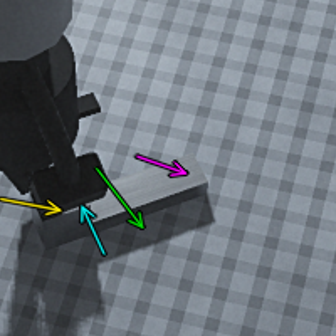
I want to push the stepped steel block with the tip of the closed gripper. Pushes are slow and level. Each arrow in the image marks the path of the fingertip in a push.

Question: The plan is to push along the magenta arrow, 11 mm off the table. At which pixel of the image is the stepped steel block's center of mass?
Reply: (102, 202)

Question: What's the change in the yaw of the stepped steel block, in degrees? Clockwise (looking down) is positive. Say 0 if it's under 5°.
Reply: 12
